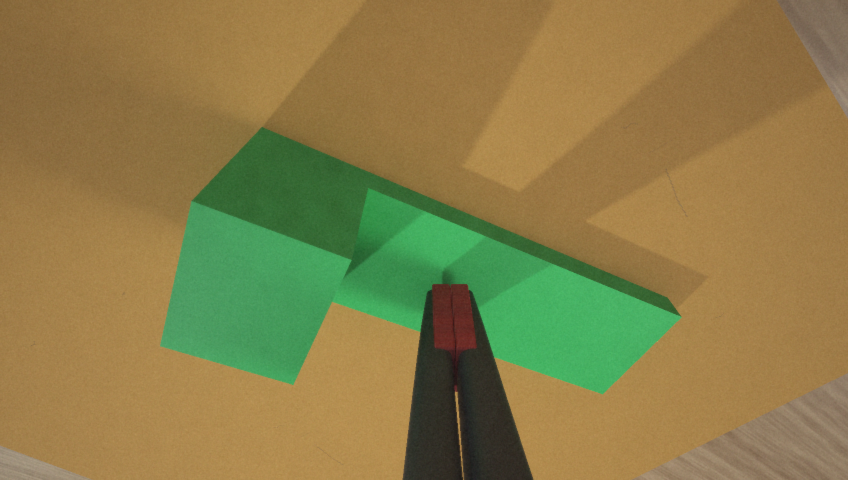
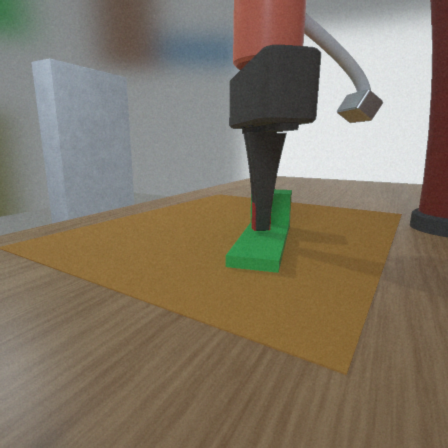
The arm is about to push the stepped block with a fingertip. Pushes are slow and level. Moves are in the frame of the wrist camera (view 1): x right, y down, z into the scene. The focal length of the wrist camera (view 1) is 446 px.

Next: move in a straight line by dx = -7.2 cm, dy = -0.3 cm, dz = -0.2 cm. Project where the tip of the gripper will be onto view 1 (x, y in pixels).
[234, 296]

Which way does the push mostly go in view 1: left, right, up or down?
left

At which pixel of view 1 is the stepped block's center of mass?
[388, 273]

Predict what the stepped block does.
It slides, and turns clockwise by about 5° (seen from above).
